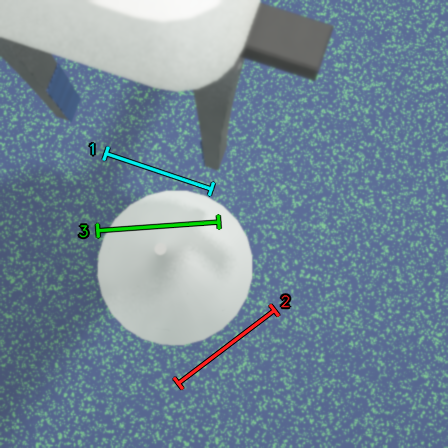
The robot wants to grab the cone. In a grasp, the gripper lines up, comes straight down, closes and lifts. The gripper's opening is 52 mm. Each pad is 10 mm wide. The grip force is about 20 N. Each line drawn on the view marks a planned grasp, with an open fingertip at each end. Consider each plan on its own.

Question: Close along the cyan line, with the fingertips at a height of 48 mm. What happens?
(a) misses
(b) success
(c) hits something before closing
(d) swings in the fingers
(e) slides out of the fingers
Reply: a

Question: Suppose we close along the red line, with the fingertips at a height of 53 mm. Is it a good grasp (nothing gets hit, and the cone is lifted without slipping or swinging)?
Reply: No.
